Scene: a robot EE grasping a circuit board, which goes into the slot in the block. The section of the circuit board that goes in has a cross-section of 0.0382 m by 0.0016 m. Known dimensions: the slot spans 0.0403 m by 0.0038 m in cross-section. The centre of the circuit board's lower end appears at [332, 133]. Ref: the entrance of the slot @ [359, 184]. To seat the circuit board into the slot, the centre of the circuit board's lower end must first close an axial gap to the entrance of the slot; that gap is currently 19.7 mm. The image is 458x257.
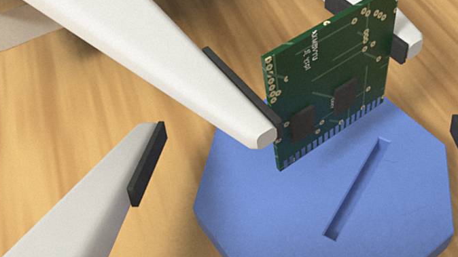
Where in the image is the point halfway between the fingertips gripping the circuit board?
[347, 90]
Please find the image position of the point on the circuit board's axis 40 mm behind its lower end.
[334, 24]
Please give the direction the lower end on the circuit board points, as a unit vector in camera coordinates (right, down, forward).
[0.02, 0.61, 0.79]
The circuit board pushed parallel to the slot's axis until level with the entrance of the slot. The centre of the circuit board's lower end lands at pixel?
[329, 173]
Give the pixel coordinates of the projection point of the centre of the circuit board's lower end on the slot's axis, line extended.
[365, 145]
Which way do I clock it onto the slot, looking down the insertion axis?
Counterclockwise
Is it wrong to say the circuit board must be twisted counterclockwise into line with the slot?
No
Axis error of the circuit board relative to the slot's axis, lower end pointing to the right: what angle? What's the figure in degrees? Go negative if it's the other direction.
+1.4
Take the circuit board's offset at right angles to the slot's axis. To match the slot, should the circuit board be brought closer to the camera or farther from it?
Closer
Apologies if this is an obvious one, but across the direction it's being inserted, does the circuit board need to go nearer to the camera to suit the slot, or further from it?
nearer
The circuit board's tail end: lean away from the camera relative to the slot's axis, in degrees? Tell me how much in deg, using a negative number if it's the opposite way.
-2.3
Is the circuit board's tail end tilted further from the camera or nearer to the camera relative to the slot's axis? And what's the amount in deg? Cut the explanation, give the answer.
nearer, 2.3°
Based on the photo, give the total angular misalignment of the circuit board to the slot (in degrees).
2.7°
